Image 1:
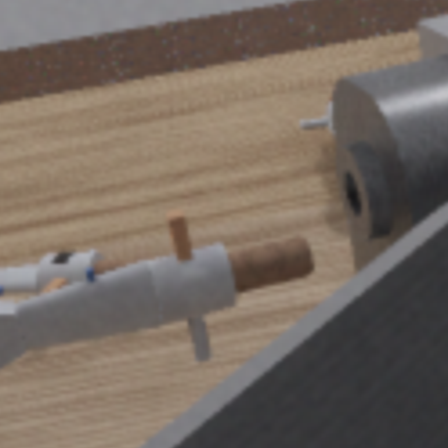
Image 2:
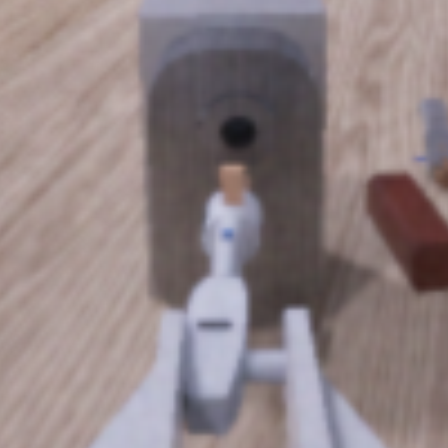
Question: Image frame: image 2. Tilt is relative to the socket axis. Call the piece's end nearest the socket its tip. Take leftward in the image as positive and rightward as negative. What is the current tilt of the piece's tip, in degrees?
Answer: -3°
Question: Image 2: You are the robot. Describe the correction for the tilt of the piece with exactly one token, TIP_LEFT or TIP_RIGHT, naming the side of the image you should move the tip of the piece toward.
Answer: TIP_LEFT
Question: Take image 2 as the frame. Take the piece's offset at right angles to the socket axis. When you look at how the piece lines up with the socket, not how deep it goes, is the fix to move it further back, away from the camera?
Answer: No
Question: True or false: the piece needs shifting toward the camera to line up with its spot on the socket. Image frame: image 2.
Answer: True
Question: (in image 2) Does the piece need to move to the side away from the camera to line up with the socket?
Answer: No
